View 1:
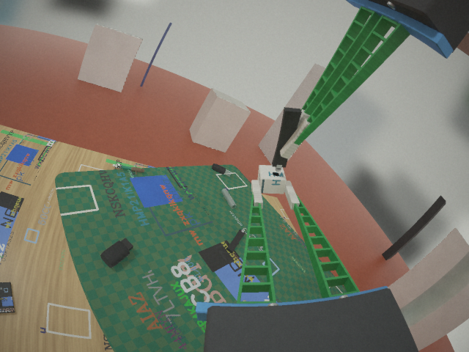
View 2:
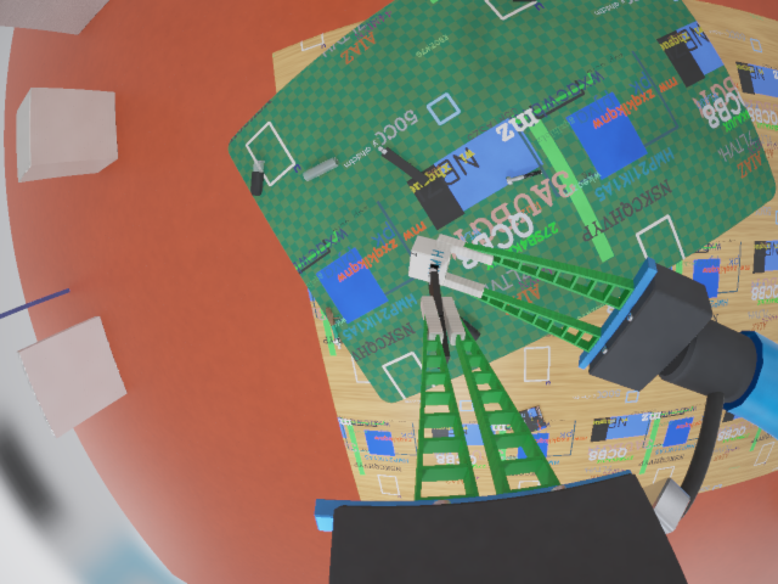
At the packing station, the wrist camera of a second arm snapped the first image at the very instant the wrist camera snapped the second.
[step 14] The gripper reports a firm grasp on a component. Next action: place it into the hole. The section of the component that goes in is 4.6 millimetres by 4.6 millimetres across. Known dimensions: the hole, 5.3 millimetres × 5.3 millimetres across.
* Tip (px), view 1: x=277, y=170
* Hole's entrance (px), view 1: x=275, y=174
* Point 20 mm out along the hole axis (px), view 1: x=278, y=154
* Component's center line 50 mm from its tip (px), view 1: x=288, y=127
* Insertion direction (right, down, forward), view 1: [-0.03, 0.83, 0.55]
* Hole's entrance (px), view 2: x=434, y=267
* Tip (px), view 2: x=431, y=269
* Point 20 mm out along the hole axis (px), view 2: x=426, y=290
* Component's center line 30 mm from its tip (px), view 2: x=436, y=307
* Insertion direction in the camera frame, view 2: [0.31, -0.70, 0.64]
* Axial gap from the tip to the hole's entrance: 3.0 mm
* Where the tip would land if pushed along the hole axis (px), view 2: x=432, y=266
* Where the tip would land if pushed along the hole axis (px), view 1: x=276, y=173
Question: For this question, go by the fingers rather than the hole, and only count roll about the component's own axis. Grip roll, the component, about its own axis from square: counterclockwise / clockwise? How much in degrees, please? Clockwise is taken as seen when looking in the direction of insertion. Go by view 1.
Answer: Hard to tell from this view: probably between 26 degrees clockwise and 20 degrees counterclockwise. I'd look again from closer, or from another side.
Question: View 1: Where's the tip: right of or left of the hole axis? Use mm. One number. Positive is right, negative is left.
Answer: 0.7
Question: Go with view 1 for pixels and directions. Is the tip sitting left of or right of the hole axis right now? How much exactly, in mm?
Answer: Right, 0.7 mm
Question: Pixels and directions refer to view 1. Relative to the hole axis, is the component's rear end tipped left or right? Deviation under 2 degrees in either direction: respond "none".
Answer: Right
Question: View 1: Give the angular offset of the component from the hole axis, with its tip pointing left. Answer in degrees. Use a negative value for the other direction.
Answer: 4
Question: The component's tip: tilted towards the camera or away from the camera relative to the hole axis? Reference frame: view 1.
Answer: Away
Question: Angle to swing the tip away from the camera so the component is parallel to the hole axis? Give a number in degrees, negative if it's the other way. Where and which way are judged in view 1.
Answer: -19
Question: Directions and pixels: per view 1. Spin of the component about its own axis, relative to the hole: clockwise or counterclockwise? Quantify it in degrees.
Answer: Hard to tell from this view: somewhere between 7 degrees clockwise and 39 degrees counterclockwise. A closer look or another angle would help.
